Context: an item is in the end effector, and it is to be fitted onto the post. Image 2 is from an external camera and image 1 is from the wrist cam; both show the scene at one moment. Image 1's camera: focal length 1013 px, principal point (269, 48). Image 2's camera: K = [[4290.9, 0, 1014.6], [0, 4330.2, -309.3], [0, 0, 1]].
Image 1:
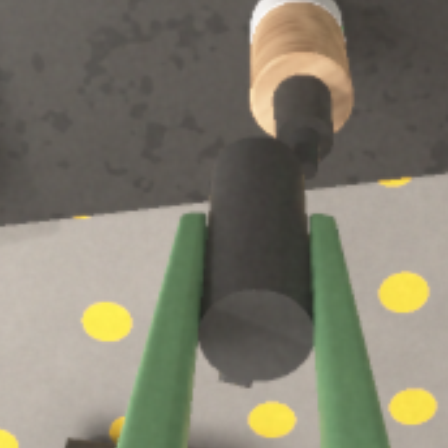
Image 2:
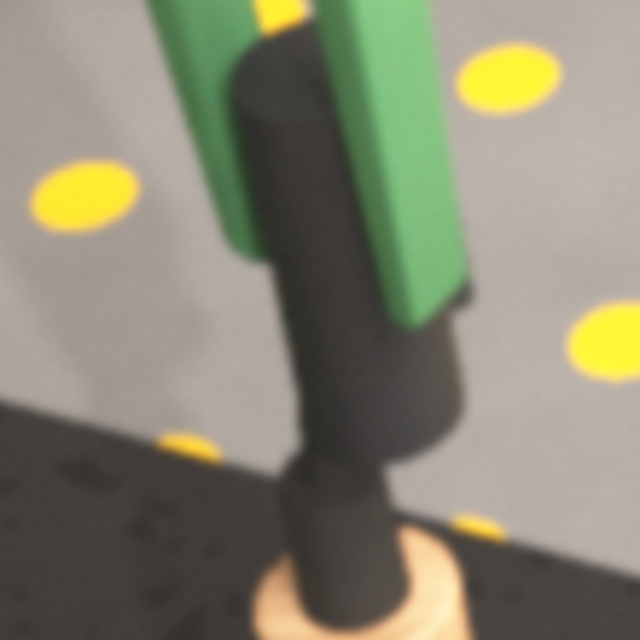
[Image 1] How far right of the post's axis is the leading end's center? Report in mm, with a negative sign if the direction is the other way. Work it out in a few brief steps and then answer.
Leading end at (258, 175), post at (307, 171)
Gap along the axis ≈ 0.1 mm
Pushed straight on, it lands at (258, 174)
Its miss has a component of 49.0 px left
Scale that way ≈ 6.48 px/mm
Offset = 49.0 / 6.48 = 7.6 mm
=> -7.6
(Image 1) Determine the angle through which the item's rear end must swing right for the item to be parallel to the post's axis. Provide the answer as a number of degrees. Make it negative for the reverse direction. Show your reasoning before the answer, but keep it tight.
Leading end at (258, 175)
30 mm back along its center line: (256, 299)
If it were straight, that would be at (256, 299)
The difference has a component of 0.0 px left
At about 7.86 px/mm, that's 0.0 / 7.86 = 0.0 mm
Its rear end leans asin(0.0 / 30) = 0° that way
=> 0
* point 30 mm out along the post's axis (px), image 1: (316, 295)
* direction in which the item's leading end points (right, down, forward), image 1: [0.00, -0.41, 0.91]
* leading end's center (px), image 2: (385, 412)
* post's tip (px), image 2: (313, 390)
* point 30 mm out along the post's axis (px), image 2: (256, 115)
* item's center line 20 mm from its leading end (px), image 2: (349, 231)
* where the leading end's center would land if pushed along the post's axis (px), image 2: (385, 414)
